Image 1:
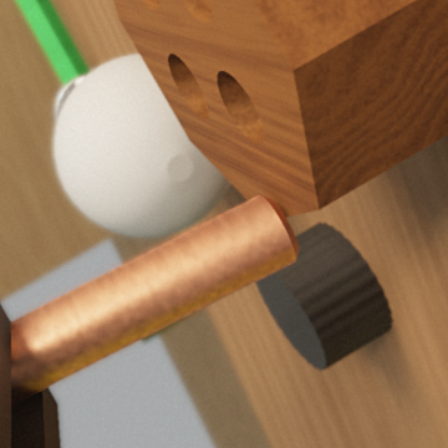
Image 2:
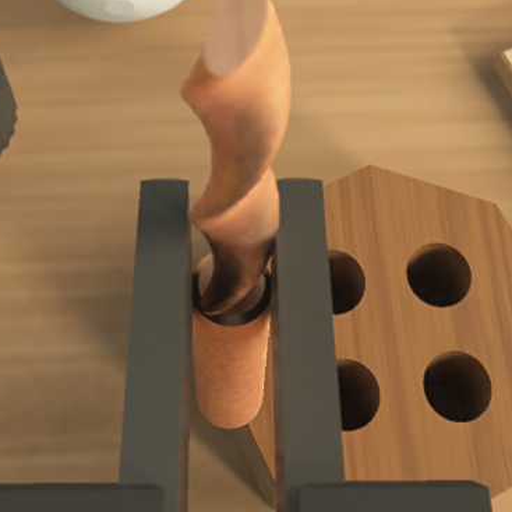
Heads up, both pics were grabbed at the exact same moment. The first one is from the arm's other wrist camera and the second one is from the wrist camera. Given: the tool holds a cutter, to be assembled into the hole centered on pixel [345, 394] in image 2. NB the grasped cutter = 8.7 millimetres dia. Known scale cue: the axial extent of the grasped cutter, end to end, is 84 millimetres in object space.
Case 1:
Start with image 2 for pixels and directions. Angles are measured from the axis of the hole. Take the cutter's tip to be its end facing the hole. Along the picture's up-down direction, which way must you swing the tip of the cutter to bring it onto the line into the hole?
Upward
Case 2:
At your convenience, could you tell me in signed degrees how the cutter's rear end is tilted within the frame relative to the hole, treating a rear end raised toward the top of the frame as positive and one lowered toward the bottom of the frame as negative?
+6°
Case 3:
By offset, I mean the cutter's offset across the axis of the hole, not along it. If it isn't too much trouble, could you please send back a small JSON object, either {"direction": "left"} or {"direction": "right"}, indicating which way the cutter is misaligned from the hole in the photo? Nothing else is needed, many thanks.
{"direction": "left"}
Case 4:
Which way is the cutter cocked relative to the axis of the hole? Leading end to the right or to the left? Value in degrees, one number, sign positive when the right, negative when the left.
0
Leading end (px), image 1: (283, 225)
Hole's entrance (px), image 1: (240, 108)
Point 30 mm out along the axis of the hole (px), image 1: (1, 245)
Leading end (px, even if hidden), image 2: (229, 396)
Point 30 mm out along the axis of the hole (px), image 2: (370, 337)
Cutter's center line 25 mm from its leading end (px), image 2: (230, 327)
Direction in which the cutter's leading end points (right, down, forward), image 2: [-0.02, 0.61, 0.79]
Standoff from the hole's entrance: 0.5 mm
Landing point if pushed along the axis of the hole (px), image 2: (229, 397)
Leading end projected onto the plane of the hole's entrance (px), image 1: (287, 222)
